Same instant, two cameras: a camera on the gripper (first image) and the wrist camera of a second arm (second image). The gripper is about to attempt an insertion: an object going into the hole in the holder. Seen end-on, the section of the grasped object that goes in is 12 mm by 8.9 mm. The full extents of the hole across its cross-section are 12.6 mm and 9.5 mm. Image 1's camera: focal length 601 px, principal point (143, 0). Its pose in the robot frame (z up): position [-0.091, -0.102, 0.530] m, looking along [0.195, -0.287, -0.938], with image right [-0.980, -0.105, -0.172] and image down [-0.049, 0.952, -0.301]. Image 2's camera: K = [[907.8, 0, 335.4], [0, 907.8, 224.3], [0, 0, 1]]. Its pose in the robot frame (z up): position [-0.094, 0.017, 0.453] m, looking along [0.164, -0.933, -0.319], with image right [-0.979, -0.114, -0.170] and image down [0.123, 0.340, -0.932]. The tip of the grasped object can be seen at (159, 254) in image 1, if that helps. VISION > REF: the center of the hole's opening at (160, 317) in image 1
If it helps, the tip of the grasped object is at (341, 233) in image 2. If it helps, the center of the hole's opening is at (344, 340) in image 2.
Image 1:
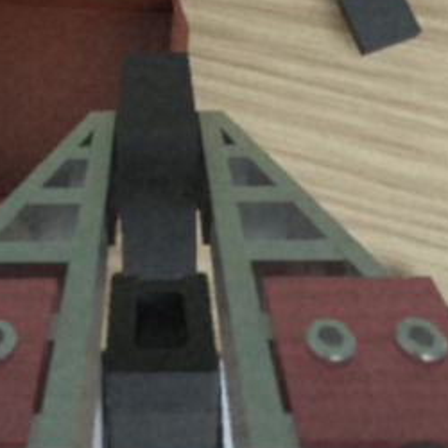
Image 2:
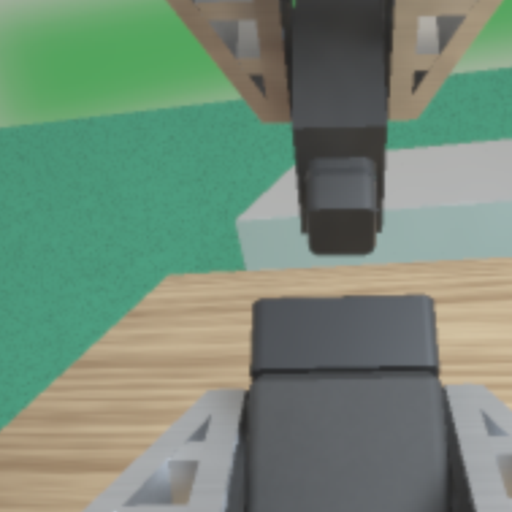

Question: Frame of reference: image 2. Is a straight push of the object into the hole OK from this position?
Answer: Yes. It's lined up and straight, so push it straight in.
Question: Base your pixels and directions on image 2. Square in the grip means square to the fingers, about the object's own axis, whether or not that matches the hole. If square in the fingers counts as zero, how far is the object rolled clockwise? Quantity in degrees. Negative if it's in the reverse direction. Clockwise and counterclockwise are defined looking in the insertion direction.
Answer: 0
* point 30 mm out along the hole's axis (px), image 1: (157, 184)
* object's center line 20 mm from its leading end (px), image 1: (157, 160)
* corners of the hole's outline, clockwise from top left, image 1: (135, 290), (184, 290), (187, 347), (134, 347)
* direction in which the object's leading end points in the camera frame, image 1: [0.02, 0.94, 0.35]
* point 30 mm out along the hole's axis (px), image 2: (339, 138)
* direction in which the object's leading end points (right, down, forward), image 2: [0.01, 0.84, -0.54]
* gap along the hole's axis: 15 mm
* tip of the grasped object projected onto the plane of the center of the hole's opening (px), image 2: (344, 340)
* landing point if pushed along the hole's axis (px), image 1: (160, 317)
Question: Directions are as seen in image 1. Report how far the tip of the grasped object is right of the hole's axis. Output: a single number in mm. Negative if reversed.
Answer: 0
